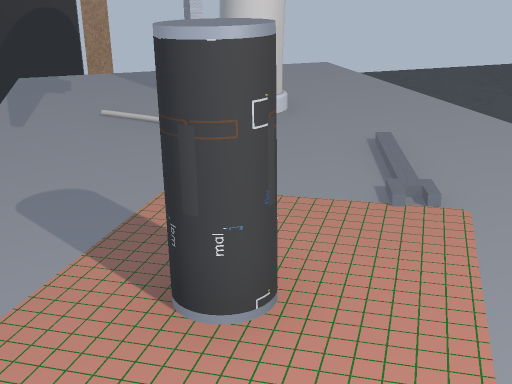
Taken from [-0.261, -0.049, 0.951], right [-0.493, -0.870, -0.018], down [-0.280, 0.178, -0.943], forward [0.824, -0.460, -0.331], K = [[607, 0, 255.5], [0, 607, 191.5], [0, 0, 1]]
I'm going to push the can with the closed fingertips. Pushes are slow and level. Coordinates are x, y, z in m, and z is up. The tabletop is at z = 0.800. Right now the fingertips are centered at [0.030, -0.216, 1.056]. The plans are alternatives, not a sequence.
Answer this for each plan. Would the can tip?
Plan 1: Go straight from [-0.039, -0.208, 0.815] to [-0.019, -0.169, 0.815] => No.
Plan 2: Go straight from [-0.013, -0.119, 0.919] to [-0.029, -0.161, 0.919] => Yes.
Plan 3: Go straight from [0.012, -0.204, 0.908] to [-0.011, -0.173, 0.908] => Yes.
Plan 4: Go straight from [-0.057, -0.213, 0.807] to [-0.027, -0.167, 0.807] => No.
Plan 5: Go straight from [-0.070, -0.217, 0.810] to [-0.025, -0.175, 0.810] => No.
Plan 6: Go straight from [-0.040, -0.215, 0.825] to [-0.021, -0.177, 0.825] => No.
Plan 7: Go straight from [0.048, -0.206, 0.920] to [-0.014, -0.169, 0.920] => Yes.
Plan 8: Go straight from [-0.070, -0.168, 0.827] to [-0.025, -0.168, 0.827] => No.
